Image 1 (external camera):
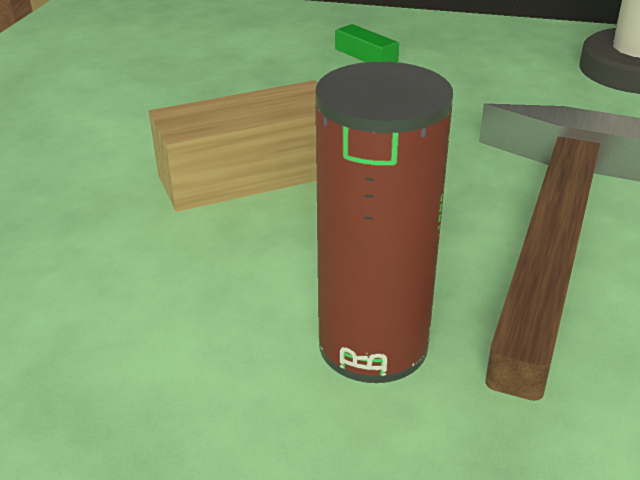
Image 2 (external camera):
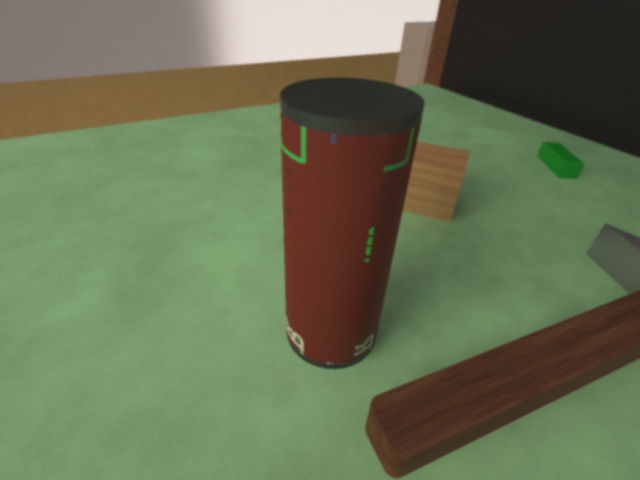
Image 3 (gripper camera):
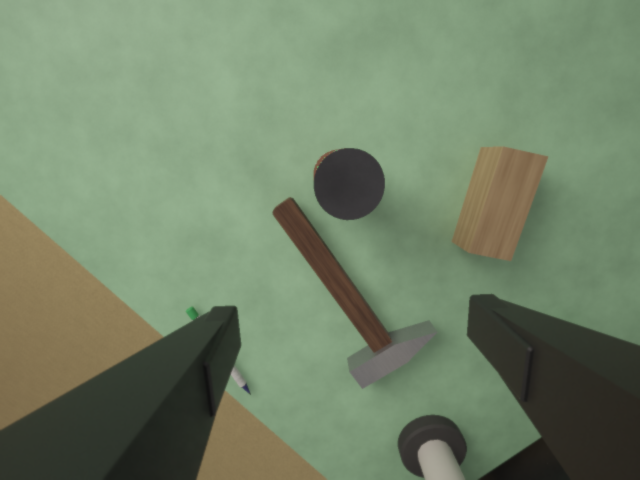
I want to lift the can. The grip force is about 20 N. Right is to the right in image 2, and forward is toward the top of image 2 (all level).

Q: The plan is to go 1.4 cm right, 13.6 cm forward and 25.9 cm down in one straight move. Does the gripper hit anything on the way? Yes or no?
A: Yes
